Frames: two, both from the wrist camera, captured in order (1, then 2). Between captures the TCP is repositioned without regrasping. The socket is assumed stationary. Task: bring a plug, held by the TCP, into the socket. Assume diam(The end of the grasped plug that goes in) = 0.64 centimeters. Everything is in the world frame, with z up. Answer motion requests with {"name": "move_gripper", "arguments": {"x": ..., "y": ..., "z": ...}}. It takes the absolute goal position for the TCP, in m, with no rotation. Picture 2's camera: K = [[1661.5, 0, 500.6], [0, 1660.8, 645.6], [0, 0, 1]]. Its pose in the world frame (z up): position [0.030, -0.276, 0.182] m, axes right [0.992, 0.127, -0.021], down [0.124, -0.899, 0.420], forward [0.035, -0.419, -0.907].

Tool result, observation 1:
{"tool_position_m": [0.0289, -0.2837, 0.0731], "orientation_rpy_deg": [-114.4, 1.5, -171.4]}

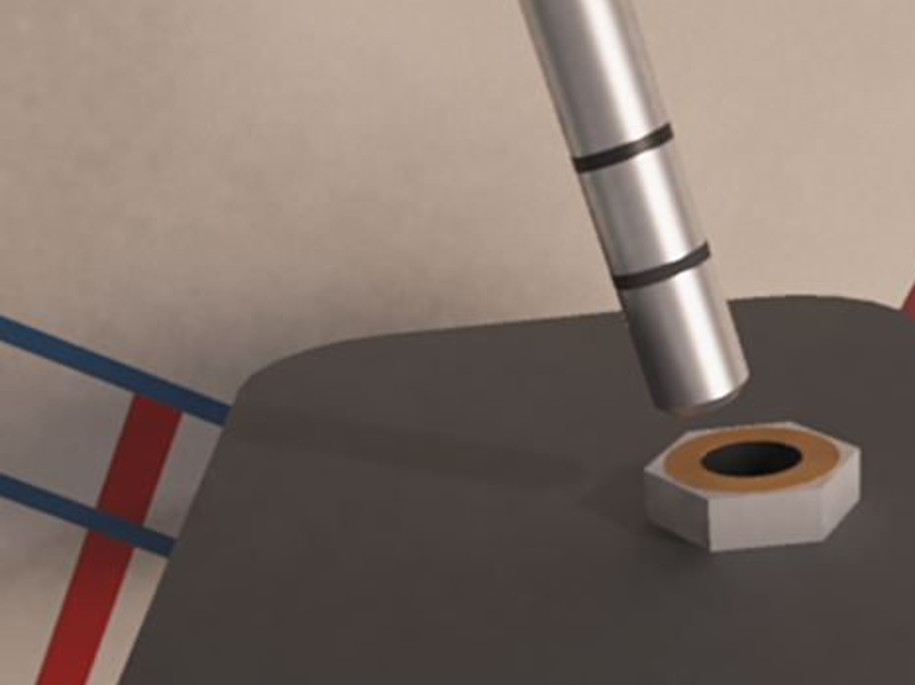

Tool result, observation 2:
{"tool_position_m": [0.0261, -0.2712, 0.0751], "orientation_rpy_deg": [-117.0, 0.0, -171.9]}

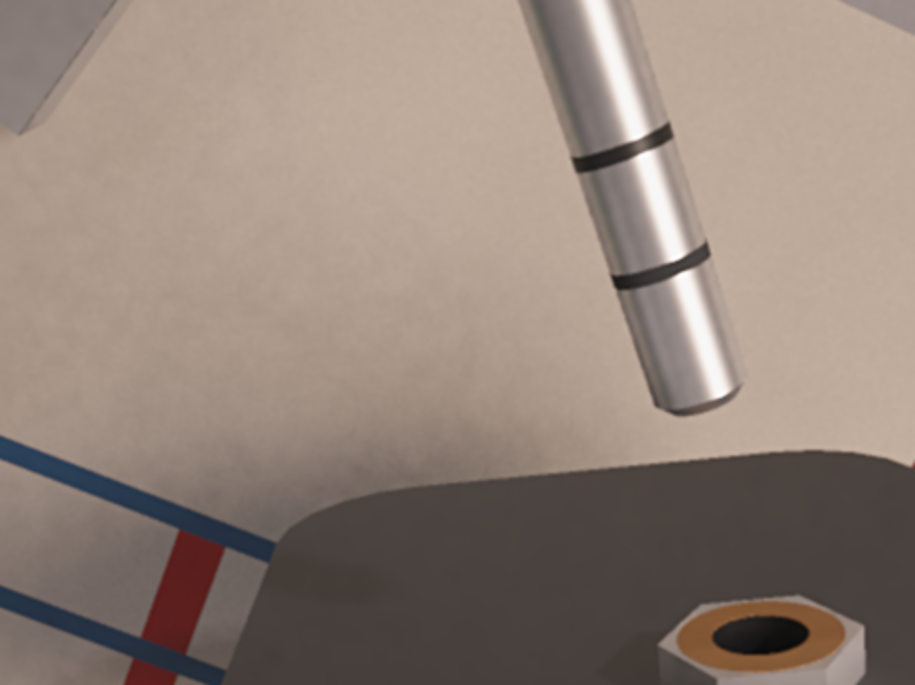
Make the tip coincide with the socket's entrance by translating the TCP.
{"name": "move_gripper", "arguments": {"x": 0.0326, "y": -0.2865, "z": 0.0762}}
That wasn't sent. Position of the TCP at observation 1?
[0.0289, -0.2837, 0.0731]
